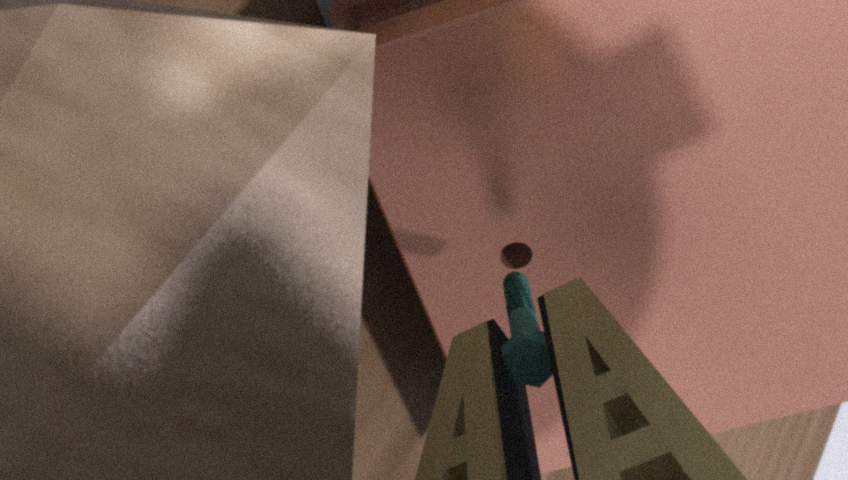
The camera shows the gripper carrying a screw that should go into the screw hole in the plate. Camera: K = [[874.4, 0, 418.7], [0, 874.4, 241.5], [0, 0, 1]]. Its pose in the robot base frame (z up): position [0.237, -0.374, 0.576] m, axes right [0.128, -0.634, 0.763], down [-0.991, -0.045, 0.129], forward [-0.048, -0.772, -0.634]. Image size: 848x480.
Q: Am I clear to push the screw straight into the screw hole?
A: Not yet. Swing the screw's tail end 21 degrees to the far side, pivoting on its tip. Shift the screw 0.7 mm right and 2.0 mm to the far side. Then slide it straight in.

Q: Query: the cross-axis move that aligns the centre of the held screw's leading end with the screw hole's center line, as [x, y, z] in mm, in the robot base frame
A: [-1.4, -1.6, 0.4]

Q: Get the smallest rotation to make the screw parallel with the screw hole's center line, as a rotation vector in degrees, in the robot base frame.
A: [6, -12, 17]
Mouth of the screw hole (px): [516, 255]
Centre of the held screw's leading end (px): [515, 283]
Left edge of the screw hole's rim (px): [499, 258]
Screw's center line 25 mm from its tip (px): [531, 361]
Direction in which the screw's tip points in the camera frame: [0.05, -0.24, 0.97]

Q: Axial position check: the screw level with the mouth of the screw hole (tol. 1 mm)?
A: No
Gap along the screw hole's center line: 8.1 mm
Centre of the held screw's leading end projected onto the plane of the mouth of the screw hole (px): [508, 243]
